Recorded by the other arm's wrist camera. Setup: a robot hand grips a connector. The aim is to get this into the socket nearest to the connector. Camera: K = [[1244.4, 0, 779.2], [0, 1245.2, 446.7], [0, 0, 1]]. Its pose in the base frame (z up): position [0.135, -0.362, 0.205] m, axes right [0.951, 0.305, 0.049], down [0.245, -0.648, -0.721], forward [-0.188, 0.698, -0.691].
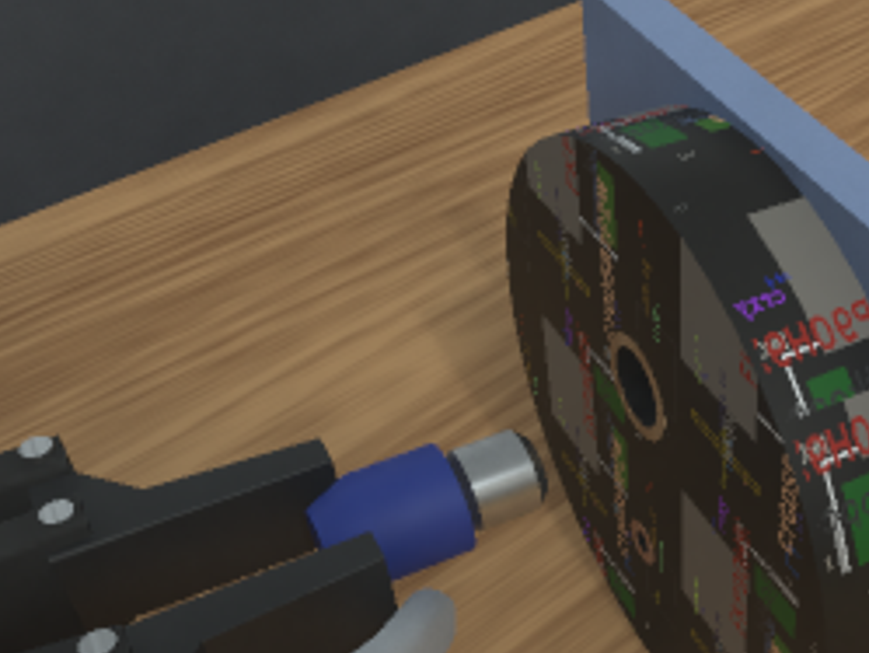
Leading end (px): (534, 465)
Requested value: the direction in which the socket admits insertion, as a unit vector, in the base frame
[0.64, 0.77, 0.00]
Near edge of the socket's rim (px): (650, 381)
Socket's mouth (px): (636, 387)
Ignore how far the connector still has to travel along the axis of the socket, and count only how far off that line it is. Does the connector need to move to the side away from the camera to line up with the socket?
No
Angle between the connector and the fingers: 0.0°
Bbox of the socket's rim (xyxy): [616, 345, 657, 428]
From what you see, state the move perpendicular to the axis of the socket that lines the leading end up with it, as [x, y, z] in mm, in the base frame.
[0.4, -0.3, 9.0]
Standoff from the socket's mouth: 18.4 mm
